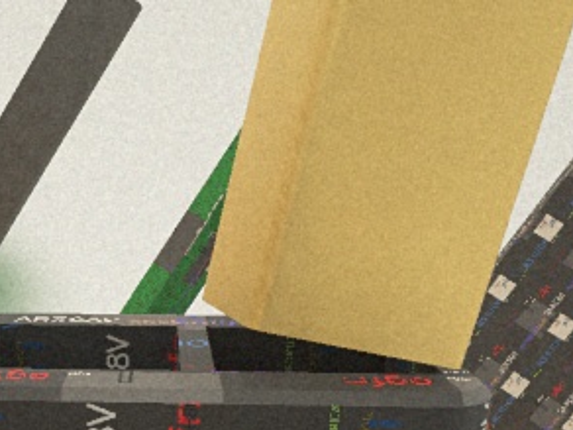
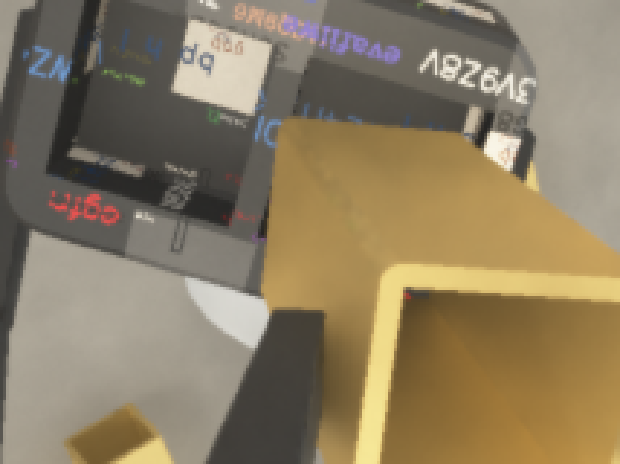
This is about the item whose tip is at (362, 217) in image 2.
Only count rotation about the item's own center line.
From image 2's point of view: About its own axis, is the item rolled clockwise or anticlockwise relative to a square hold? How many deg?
5° clockwise
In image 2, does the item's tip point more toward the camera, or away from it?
Away
